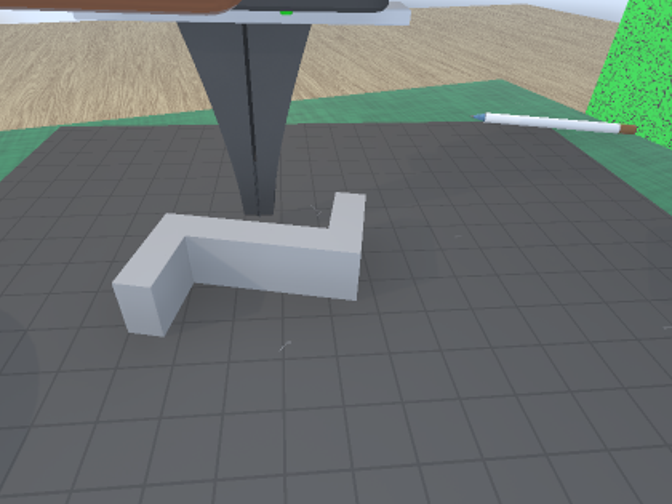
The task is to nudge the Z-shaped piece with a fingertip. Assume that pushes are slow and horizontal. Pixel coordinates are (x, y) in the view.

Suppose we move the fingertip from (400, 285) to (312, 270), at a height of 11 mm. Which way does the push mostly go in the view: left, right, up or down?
left

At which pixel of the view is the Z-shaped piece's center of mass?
(259, 256)

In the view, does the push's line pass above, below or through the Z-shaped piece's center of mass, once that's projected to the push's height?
Through it

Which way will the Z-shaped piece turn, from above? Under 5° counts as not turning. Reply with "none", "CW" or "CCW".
none
